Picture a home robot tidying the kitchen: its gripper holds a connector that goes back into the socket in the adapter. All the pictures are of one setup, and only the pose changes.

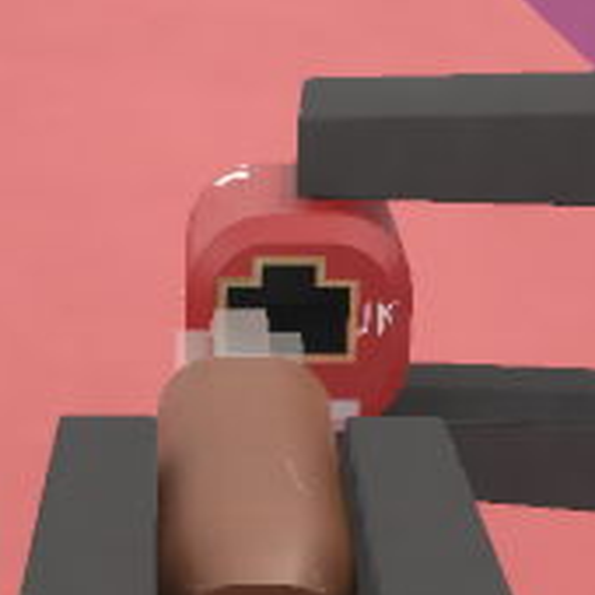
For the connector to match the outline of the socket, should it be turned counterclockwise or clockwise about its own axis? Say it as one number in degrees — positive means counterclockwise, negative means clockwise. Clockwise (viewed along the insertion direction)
0
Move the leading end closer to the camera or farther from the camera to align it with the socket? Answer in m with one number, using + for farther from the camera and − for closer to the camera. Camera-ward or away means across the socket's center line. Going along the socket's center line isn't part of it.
-0.0021
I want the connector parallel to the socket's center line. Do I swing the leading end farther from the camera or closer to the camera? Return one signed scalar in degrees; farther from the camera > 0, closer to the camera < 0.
3
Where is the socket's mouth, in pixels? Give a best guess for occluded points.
[287, 320]
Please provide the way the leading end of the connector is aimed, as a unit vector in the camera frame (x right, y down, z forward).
[0.03, -0.45, 0.89]

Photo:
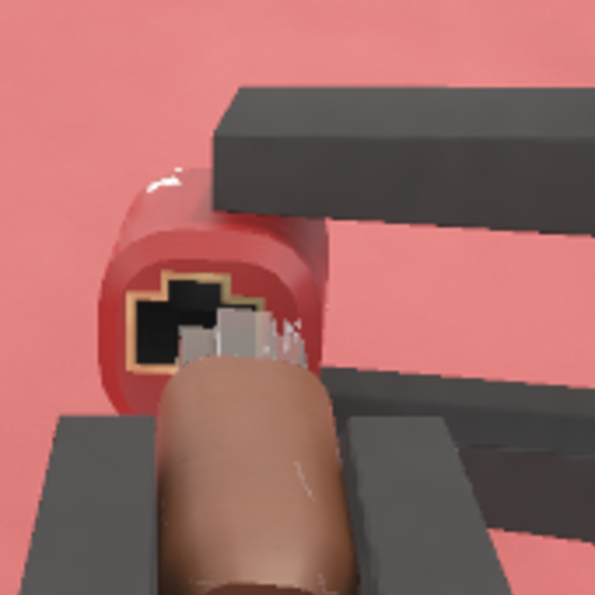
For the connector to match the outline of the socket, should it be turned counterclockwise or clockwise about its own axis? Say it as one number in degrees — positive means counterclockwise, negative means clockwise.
5
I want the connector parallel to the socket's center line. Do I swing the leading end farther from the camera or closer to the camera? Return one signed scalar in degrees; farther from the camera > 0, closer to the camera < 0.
-1
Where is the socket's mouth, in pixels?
[194, 334]
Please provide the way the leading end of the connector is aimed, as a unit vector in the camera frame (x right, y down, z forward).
[0.03, -0.45, 0.89]

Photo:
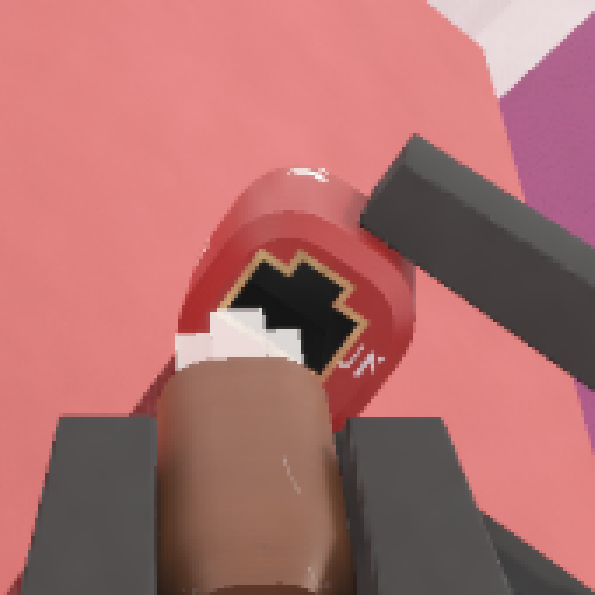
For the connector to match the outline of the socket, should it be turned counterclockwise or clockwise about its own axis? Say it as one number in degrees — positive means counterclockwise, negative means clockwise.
-36
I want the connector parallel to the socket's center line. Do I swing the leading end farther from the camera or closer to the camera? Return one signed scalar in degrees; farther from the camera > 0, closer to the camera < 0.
3
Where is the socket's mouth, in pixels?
[291, 317]
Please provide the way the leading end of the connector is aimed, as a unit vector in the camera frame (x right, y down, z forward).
[0.03, -0.45, 0.89]

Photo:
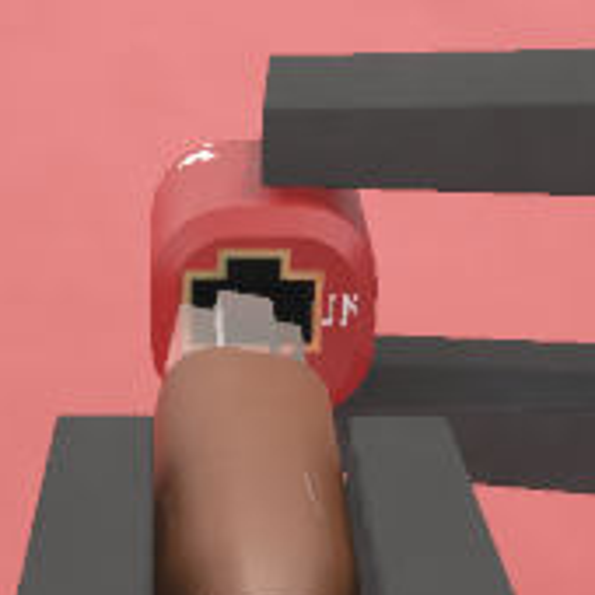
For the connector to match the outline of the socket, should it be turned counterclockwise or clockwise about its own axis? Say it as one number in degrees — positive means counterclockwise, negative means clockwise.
11
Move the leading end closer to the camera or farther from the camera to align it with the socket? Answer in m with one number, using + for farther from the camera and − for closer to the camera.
-0.0010
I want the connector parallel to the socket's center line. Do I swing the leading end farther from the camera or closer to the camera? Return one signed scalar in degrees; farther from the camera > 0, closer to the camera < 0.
2
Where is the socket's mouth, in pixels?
[252, 311]
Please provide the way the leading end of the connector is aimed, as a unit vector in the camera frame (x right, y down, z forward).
[0.01, -0.51, 0.86]

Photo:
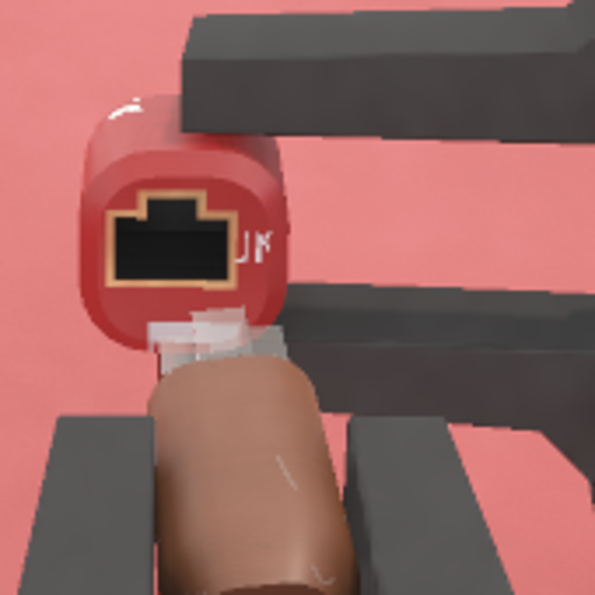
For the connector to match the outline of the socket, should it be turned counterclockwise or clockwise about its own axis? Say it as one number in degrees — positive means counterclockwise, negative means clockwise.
-6
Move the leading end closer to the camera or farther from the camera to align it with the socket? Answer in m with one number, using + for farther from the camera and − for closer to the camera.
-0.0035
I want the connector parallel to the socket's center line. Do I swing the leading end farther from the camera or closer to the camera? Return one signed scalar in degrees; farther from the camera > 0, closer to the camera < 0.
0
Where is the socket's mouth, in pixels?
[171, 249]
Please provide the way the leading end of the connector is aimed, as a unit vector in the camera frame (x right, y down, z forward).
[-0.01, -0.45, 0.89]
